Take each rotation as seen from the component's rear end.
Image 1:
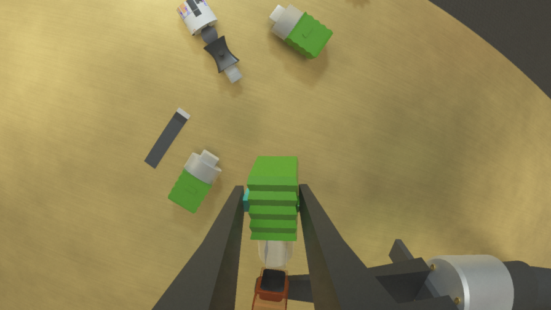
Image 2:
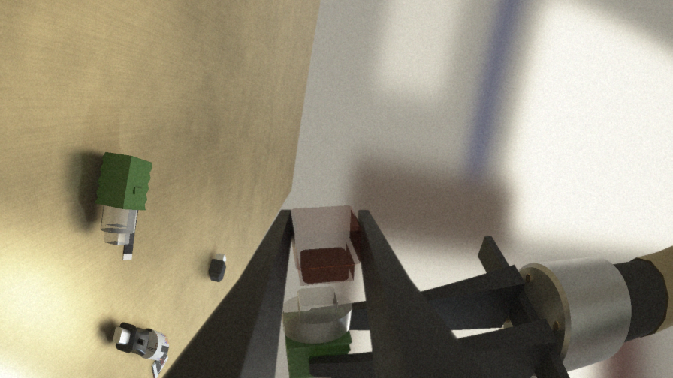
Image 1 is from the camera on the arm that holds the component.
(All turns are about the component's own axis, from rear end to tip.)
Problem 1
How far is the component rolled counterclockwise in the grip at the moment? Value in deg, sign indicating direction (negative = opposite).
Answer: -6

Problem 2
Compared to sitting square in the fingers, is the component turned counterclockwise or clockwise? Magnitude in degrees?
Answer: 6° clockwise

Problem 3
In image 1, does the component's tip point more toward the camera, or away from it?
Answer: Away
